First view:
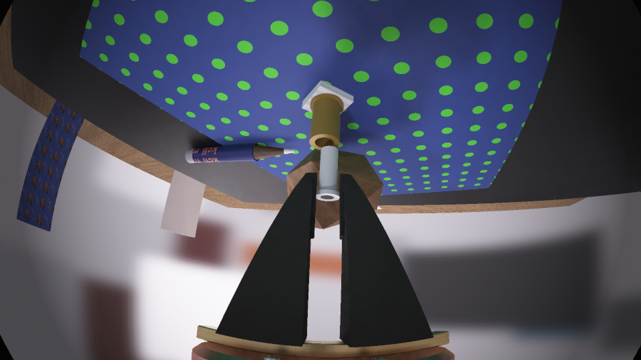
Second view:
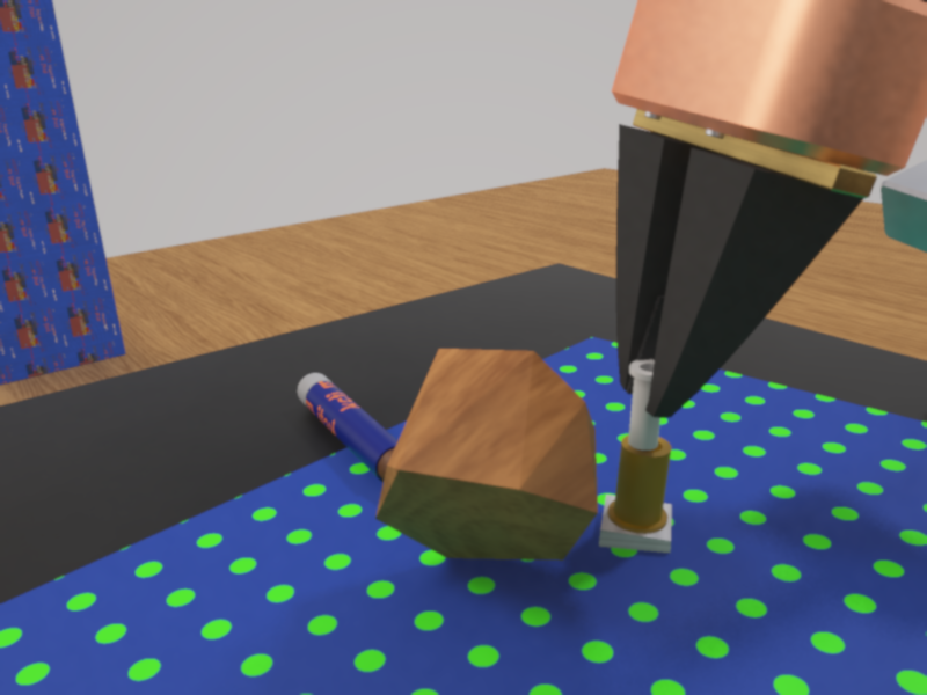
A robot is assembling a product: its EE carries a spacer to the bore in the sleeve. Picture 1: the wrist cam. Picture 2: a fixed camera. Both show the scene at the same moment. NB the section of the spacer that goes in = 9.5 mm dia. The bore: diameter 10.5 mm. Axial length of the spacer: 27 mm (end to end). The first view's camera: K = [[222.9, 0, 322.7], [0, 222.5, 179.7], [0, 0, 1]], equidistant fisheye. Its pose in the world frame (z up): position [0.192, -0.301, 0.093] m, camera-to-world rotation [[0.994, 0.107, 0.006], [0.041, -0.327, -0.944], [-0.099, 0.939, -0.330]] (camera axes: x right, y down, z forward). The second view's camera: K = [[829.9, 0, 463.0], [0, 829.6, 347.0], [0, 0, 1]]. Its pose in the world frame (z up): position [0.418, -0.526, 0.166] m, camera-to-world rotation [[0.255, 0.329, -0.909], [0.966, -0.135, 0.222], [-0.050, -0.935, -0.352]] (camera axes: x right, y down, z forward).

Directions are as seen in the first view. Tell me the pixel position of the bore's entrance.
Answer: (324, 142)
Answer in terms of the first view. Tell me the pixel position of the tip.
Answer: (329, 150)
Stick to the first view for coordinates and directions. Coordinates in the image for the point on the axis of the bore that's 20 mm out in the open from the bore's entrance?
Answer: (322, 176)
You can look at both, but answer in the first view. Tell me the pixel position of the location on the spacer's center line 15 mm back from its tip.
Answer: (328, 175)
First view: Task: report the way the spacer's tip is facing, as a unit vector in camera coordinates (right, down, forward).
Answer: [0.05, -0.93, 0.37]
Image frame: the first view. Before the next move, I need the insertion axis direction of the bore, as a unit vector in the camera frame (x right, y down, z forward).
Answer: [0.06, -0.92, 0.40]
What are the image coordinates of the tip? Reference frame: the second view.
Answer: (643, 443)
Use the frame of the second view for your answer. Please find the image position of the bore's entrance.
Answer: (646, 444)
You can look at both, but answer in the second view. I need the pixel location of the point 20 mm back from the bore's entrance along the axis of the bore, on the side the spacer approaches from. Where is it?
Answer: (653, 390)
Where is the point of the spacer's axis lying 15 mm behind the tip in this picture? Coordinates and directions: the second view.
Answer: (647, 402)
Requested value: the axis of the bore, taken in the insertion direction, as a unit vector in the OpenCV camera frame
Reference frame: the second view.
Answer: [-0.03, 0.93, 0.37]
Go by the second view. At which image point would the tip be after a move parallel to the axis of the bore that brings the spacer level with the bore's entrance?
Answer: (642, 450)
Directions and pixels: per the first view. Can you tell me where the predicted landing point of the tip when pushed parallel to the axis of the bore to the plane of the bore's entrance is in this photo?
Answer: (329, 146)
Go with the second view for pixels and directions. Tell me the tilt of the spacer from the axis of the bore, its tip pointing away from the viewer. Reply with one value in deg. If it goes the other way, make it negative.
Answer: 1
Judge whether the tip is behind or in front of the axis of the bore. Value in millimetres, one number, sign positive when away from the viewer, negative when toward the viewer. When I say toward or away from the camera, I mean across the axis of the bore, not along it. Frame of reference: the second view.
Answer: -4.3
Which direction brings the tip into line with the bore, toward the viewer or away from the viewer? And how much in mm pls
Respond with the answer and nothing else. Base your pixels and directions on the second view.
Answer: 4.3 mm away
